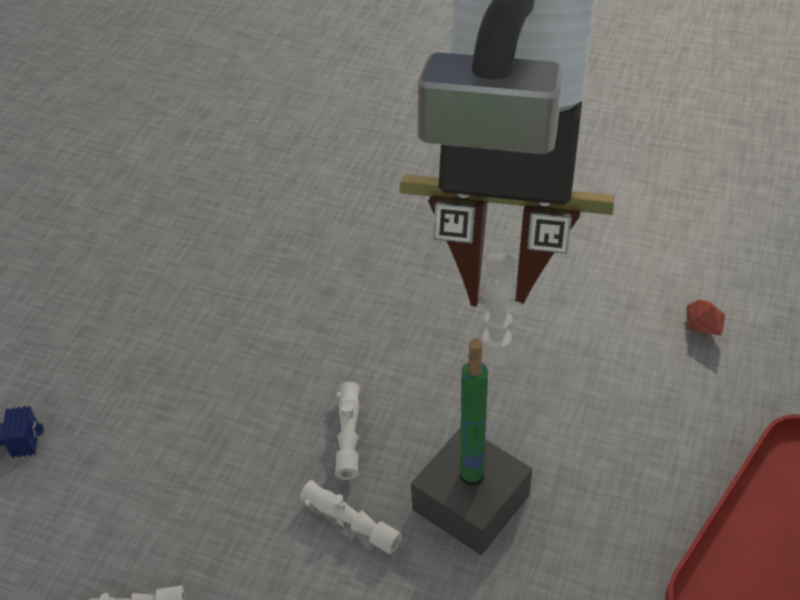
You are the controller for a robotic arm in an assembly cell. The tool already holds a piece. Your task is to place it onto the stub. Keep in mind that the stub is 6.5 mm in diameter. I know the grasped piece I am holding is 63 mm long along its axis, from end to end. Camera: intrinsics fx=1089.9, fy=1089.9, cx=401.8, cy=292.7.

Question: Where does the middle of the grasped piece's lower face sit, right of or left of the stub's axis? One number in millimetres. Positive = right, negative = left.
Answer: 10

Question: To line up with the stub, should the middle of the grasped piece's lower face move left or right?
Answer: Left

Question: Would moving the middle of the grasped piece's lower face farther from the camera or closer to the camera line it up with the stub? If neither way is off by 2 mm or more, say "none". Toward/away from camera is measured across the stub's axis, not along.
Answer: Farther
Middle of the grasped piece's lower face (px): (496, 354)
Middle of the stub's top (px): (475, 343)
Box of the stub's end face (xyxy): [468, 338, 482, 348]
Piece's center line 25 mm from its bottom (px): (497, 320)
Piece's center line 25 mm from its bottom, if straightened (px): (497, 320)
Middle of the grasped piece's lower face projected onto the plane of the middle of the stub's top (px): (495, 361)
